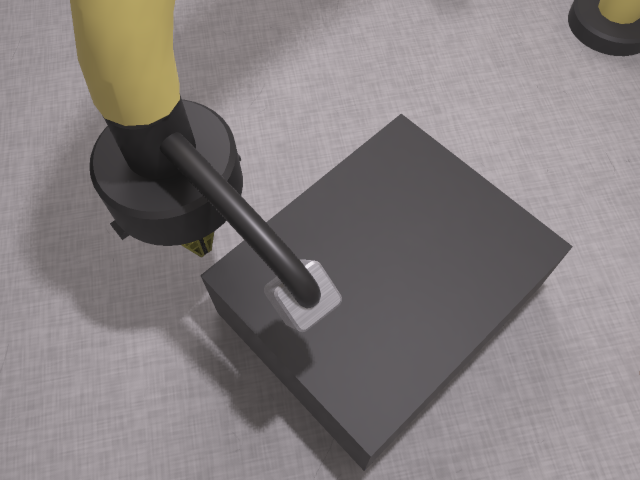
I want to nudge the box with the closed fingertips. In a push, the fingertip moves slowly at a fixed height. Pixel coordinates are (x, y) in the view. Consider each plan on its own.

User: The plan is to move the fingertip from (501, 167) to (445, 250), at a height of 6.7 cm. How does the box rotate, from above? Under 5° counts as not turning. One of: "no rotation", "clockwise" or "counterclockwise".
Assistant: clockwise

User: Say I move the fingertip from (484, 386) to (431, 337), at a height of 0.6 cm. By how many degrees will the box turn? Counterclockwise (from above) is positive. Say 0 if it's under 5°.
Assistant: 0

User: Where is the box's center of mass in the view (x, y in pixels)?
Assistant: (383, 281)

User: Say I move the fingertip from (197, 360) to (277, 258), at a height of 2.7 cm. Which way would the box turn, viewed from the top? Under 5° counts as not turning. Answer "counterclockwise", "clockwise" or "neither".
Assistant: clockwise

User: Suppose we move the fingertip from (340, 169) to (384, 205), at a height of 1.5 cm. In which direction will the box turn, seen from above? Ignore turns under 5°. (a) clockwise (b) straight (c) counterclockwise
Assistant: a
